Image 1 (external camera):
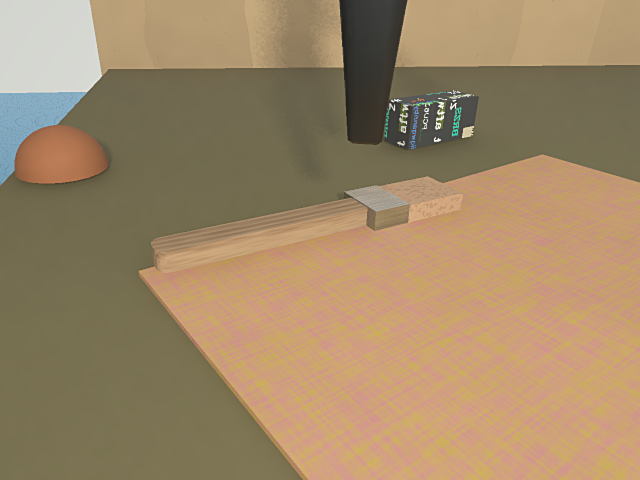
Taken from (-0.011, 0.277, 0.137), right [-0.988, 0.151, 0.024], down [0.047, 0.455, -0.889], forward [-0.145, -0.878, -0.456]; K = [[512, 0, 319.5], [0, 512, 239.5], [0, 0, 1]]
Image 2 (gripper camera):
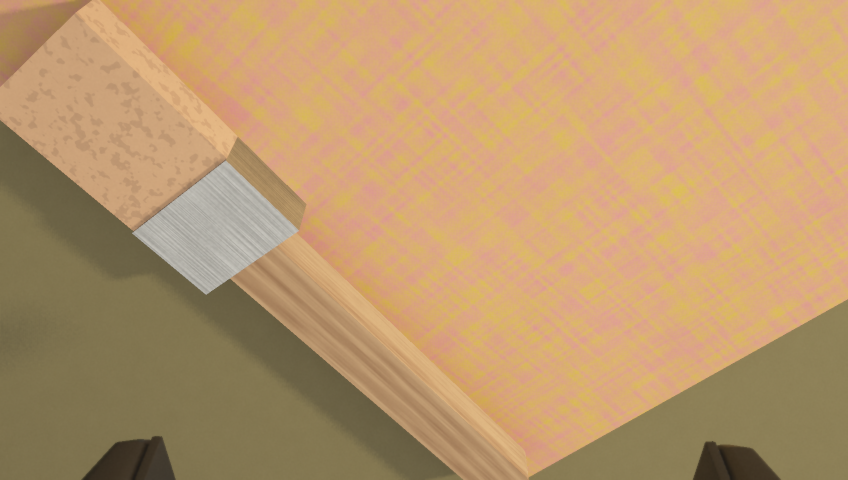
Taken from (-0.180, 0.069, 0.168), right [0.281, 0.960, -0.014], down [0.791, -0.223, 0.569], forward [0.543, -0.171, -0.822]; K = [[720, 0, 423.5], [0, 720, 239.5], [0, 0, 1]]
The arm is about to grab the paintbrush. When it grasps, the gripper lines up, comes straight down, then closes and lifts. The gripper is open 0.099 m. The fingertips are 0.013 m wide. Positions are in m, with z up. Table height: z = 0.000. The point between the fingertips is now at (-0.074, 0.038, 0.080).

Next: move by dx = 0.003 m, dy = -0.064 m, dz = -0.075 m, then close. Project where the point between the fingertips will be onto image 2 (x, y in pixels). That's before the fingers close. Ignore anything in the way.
(223, 292)

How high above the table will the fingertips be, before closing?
0.006 m

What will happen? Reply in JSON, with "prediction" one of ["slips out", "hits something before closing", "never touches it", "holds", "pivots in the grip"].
{"prediction": "holds"}

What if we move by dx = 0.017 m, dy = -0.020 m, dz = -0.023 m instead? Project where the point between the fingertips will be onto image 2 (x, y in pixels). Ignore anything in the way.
(368, 440)

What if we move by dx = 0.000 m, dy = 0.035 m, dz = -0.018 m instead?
(598, 356)

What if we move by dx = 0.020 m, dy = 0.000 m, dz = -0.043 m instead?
(454, 369)

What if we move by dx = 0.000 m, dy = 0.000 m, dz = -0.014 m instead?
(432, 403)

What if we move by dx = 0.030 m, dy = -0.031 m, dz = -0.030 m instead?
(348, 455)

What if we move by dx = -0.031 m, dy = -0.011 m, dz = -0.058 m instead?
(350, 182)

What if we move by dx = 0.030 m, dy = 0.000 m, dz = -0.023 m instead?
(467, 459)
